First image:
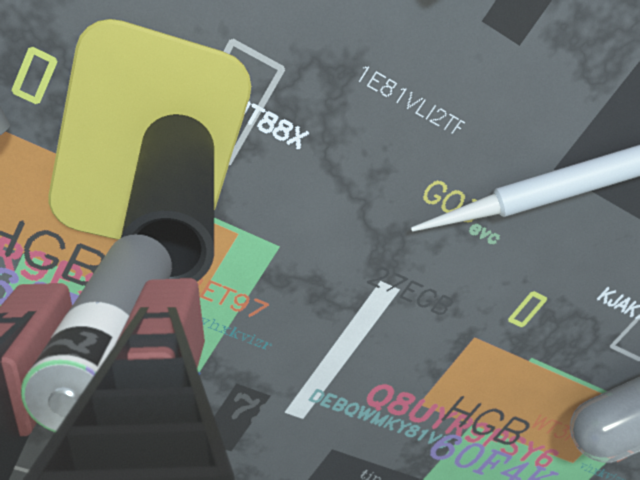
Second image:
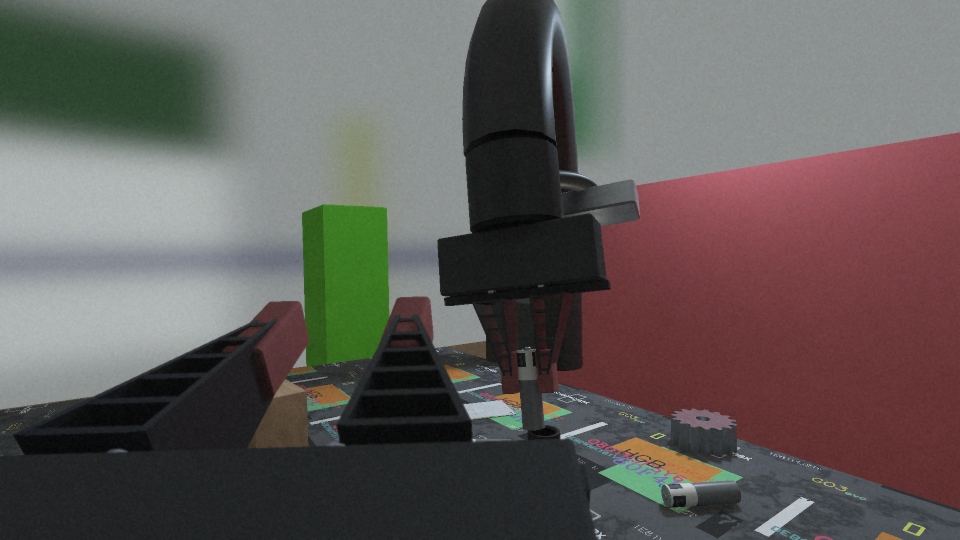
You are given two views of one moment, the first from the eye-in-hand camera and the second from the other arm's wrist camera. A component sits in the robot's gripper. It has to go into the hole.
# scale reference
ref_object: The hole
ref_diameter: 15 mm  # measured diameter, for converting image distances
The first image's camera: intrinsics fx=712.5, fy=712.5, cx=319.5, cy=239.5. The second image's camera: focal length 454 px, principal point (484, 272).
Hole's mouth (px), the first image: (167, 251)
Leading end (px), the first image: (139, 263)
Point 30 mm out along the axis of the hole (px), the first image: (158, 336)
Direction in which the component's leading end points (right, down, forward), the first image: [0.00, -0.40, 0.92]
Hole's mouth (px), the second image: (543, 430)
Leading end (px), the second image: (533, 428)
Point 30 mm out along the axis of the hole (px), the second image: (543, 384)
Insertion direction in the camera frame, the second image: [0.01, 1.00, 0.04]
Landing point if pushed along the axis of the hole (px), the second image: (533, 430)
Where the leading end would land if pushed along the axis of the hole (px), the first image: (140, 260)
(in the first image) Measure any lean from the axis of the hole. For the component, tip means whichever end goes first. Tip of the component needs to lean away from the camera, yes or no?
No
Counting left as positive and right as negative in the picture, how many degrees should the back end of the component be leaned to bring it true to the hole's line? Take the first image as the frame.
-9°
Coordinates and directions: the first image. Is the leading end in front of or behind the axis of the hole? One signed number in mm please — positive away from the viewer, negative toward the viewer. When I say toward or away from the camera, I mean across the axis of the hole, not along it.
+3
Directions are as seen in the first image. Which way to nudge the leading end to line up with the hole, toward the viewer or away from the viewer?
Toward
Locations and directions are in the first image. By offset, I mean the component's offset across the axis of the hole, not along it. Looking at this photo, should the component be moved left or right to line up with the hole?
It should be moved right.
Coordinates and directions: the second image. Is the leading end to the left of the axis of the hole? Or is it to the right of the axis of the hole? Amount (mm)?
Left, 6 mm
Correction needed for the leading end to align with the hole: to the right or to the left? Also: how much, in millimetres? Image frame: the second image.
Right, 6 mm
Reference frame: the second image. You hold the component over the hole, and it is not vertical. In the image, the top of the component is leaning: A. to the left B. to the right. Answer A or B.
A
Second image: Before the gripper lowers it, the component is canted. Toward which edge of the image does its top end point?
Left
